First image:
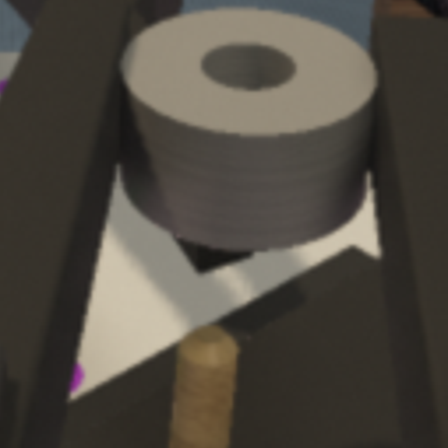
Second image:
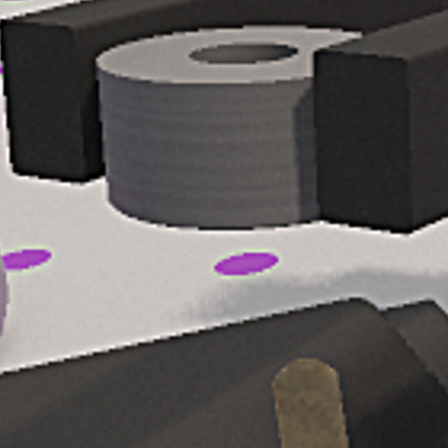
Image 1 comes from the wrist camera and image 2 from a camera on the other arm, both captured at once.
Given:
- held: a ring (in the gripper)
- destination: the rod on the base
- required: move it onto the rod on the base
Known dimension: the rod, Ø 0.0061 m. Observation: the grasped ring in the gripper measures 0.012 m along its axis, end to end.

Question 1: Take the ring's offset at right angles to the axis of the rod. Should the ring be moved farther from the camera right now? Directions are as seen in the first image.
No

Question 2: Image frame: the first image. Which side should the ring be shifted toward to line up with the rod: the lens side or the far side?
the lens side

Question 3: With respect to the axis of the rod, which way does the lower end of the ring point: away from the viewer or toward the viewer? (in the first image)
Away

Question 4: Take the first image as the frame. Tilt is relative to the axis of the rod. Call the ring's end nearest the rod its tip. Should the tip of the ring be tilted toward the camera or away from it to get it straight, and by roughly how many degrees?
Toward the camera, 5°

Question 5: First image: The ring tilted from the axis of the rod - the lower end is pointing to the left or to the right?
Right
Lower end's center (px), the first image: [243, 175]
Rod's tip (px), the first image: [209, 334]
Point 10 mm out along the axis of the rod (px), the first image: [218, 245]
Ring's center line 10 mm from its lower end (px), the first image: [247, 87]
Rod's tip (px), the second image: [302, 364]
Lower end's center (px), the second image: [251, 191]
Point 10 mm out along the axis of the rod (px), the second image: [288, 263]
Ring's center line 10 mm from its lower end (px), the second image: [245, 80]
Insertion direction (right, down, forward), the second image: [0.12, 0.93, 0.35]
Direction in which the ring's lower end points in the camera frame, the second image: [0.03, 0.95, 0.30]
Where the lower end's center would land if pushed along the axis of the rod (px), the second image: [277, 367]
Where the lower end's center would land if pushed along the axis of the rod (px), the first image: [228, 328]

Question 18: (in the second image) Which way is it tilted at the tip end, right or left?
left

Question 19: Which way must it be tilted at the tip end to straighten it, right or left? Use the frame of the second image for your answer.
right
